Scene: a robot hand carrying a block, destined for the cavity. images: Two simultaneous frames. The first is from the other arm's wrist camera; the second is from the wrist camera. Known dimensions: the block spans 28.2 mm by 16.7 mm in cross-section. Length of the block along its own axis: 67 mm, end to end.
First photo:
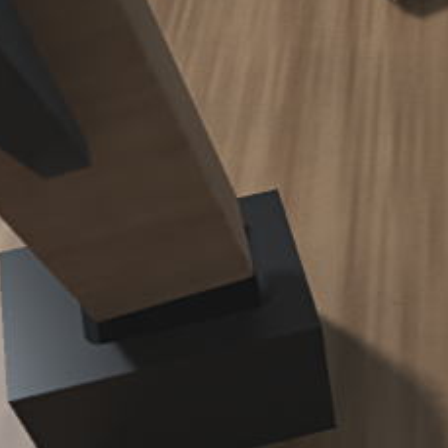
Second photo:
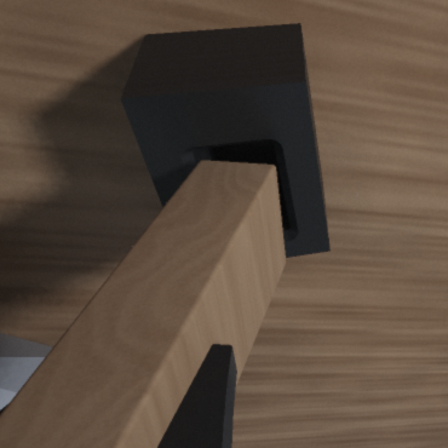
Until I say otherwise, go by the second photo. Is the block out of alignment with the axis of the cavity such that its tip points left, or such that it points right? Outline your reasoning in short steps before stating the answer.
Tip at [245, 214]
50 mm back along its center line: [136, 408]
If it were straight, that would be at [233, 427]
The difference has a component of 98.8 px left
At about 6.98 px/mm, that's 98.8 / 6.98 = 14.2 mm
Its back end leans asin(14.2 / 50) = 16° that way, so its tip points right
Final answer: Right

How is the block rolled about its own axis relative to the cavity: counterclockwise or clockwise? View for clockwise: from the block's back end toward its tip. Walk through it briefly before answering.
Across its tip, its midline runs from [208, 212] to [281, 217]
Matched to the cavity, that would run from [208, 213] to [281, 215]
So it's rolled about 3° clockwise
Final answer: Clockwise

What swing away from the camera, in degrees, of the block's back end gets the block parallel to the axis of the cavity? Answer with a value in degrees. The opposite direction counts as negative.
5
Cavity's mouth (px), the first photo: [173, 282]
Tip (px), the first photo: [165, 257]
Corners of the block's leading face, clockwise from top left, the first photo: [80, 239], [235, 192], [255, 276], [94, 323]
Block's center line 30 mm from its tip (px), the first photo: [93, 146]
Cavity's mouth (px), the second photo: [244, 198]
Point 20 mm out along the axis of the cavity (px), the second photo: [241, 261]
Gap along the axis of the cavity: 5.6 mm
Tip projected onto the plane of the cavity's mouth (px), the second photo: [245, 198]
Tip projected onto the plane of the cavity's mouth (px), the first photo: [173, 281]

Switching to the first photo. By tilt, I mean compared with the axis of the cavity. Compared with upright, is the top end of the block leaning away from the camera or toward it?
toward

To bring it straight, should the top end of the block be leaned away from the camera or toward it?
Lean it 15 degrees away from the camera.
